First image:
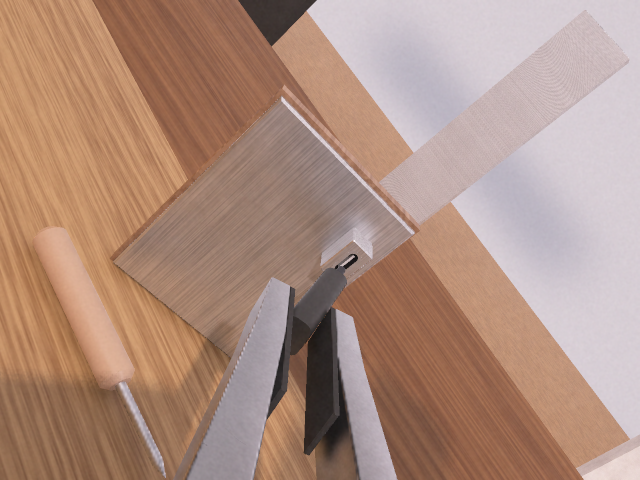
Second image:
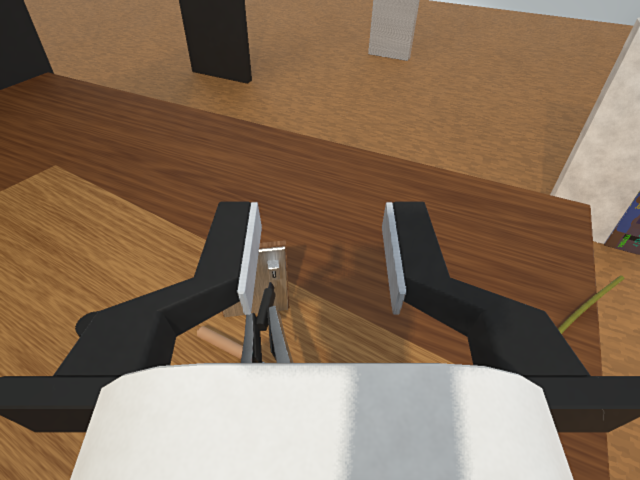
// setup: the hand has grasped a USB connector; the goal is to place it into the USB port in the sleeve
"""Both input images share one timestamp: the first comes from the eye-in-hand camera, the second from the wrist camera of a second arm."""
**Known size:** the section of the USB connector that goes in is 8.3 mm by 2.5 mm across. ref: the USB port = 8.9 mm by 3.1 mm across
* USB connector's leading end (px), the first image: (336, 276)
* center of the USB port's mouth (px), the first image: (346, 263)
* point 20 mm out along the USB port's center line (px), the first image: (344, 297)
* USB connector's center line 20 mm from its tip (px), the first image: (317, 302)
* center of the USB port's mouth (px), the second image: (274, 274)
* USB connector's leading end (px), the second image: (271, 285)
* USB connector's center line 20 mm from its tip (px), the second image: (266, 305)
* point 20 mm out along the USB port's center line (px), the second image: (276, 292)
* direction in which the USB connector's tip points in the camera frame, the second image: [0.11, -0.71, 0.70]
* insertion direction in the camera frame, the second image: [-0.17, -0.66, 0.73]
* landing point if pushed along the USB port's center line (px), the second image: (270, 275)
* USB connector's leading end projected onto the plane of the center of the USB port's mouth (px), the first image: (337, 259)

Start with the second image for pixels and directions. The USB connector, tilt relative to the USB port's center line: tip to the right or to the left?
right

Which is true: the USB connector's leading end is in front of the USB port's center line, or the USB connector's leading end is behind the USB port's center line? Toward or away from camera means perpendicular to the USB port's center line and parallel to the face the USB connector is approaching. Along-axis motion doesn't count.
behind

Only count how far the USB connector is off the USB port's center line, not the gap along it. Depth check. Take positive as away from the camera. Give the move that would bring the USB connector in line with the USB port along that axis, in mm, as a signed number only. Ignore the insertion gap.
-1.0

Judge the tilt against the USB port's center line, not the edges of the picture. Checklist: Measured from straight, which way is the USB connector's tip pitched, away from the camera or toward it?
The tip is pitched 3° toward the camera.

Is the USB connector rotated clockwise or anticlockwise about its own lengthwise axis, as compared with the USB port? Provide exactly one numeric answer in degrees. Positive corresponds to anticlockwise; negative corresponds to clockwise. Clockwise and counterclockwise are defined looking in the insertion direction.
16

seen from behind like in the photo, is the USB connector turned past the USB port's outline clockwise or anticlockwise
anticlockwise

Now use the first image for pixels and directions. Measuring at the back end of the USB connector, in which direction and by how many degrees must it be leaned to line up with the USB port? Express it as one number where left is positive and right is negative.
-14°

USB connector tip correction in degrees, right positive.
-14
